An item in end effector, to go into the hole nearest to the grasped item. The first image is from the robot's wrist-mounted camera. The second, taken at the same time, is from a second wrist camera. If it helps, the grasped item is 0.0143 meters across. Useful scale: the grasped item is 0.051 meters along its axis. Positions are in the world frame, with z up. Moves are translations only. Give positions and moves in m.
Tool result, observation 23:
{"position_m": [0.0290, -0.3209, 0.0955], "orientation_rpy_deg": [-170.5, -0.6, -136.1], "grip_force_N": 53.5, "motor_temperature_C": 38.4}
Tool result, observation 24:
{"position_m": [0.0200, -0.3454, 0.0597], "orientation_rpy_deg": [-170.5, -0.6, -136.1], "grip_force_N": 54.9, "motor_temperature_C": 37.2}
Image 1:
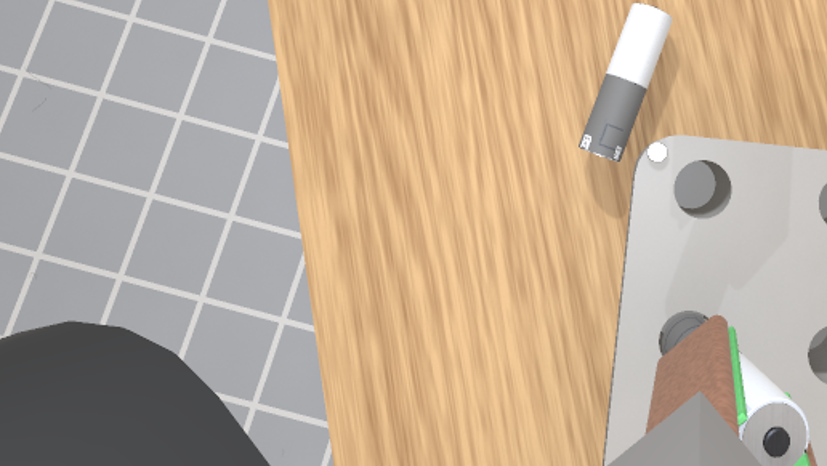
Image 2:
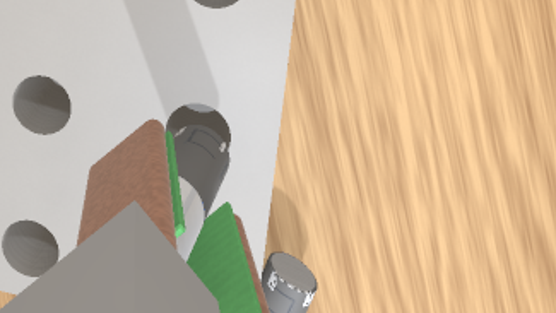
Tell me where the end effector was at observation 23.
[0.0290, -0.3209, 0.0955]
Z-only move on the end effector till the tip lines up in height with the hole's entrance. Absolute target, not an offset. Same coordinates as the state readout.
[0.0200, -0.3454, 0.0543]
